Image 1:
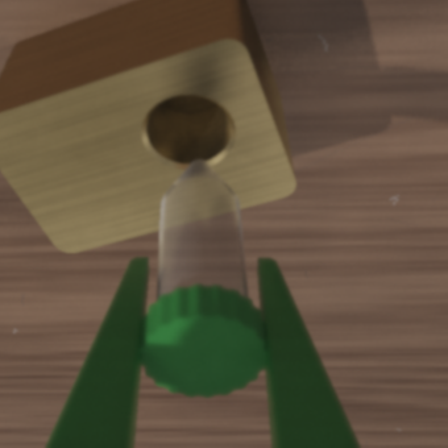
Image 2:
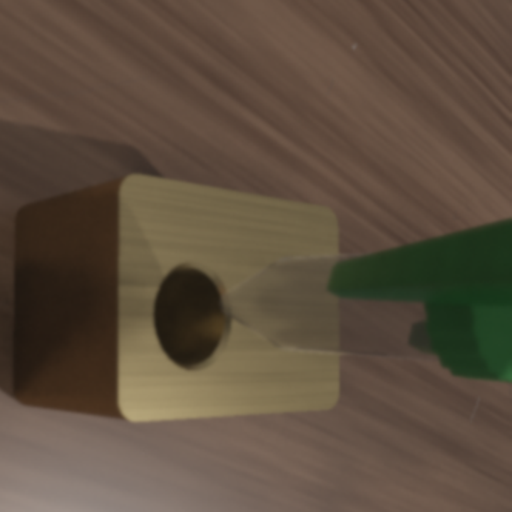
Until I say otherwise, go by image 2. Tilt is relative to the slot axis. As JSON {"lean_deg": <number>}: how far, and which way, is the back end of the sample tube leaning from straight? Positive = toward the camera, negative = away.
{"lean_deg": 2}
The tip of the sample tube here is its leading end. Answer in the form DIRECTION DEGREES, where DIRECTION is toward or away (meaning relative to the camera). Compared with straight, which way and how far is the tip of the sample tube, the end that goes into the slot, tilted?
away 2
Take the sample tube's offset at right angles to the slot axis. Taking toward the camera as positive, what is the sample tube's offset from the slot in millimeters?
1.7 mm
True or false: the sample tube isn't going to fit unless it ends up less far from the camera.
False
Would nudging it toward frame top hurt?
Yes
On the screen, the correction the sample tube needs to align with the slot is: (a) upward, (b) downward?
(b) downward
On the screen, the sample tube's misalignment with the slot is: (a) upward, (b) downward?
(a) upward
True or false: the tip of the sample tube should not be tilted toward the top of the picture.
True
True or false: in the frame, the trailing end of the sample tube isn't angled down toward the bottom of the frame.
False
